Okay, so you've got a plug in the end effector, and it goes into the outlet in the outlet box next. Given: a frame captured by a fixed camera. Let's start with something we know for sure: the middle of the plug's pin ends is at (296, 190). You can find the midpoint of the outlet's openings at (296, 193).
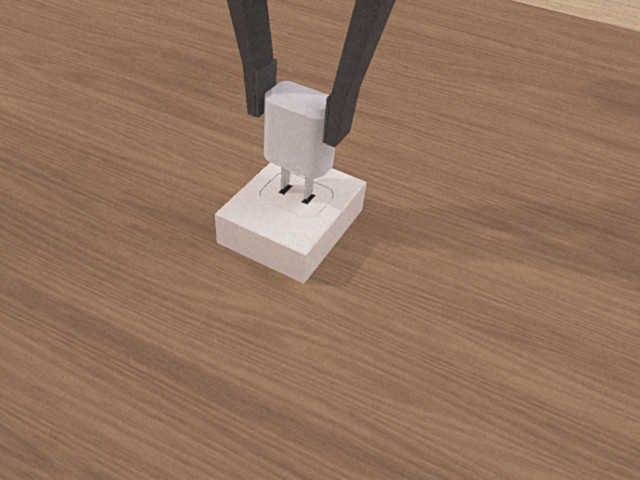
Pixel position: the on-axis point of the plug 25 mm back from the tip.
(299, 147)
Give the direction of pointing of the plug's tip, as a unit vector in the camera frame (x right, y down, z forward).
[-0.08, 0.71, 0.69]
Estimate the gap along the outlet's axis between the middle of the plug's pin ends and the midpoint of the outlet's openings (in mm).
1.5
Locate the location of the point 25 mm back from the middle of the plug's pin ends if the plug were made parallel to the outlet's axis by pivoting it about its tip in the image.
(298, 147)
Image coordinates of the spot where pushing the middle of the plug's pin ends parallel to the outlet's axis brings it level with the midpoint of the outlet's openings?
(296, 193)
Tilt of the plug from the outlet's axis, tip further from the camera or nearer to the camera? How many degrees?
0°
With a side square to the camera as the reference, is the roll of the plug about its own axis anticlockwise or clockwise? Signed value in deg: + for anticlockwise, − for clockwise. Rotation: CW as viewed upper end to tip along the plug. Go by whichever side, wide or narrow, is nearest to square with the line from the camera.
-28
